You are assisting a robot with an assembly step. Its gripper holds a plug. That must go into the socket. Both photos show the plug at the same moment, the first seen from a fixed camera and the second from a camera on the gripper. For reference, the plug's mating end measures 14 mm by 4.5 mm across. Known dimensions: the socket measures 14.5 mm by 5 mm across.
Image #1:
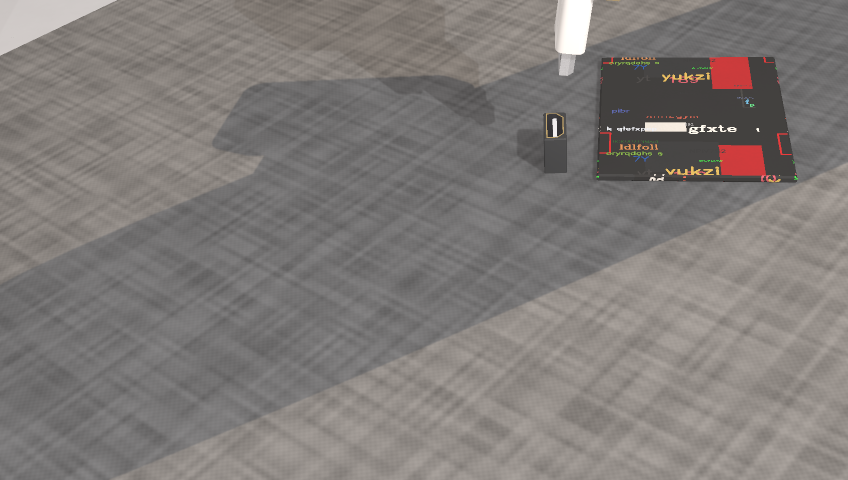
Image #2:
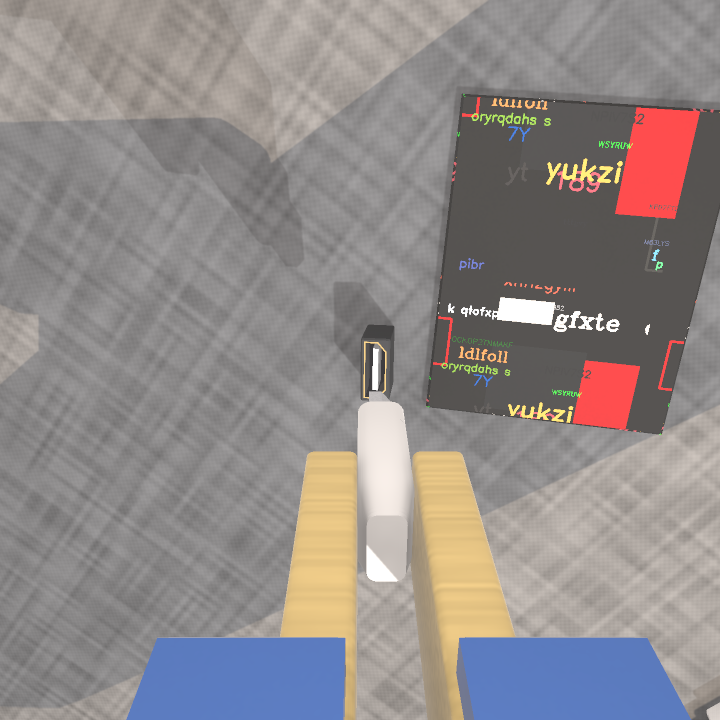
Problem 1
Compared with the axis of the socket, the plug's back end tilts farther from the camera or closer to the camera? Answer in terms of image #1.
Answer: closer

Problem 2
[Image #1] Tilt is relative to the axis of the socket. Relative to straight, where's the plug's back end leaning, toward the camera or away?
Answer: It's leaning toward the camera.

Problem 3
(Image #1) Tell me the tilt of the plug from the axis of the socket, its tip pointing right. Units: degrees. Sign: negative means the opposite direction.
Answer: -7.8

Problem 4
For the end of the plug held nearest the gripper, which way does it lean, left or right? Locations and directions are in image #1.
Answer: right

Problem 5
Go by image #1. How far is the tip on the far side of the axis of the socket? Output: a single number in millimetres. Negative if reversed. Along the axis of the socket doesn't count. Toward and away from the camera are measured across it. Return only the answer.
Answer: -2.7
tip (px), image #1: [565, 64]
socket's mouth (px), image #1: [554, 125]
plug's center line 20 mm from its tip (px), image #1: [574, 8]
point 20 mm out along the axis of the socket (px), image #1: [554, 71]
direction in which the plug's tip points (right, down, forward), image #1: [-0.05, 0.75, 0.66]
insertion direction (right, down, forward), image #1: [0.08, 0.80, 0.59]
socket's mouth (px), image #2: [374, 370]
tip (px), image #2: [379, 420]
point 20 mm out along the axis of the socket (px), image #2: [364, 400]
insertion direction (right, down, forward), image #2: [0.14, -0.32, 0.94]
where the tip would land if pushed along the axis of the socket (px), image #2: [388, 381]
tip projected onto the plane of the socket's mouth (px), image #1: [566, 129]

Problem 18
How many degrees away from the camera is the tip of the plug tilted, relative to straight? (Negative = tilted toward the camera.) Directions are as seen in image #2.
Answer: -2.3°

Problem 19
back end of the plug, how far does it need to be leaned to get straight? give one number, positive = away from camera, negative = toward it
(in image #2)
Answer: -2.3°
